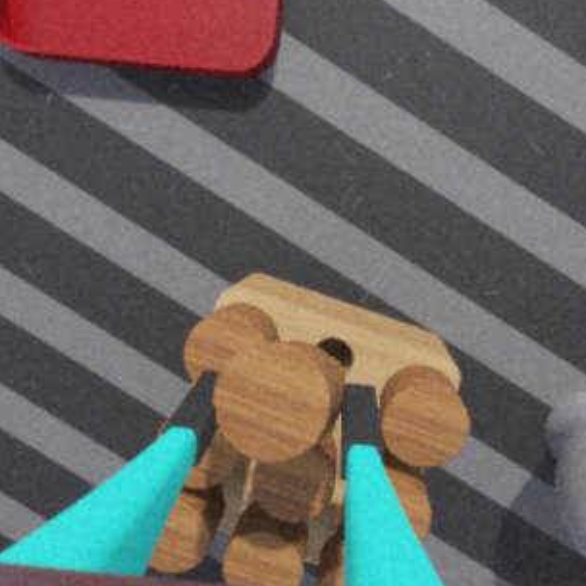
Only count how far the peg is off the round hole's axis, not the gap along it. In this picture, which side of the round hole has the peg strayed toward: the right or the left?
It has strayed toward the left.
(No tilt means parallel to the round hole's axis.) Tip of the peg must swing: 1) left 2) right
1
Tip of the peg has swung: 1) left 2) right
2
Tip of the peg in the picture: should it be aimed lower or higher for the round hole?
higher
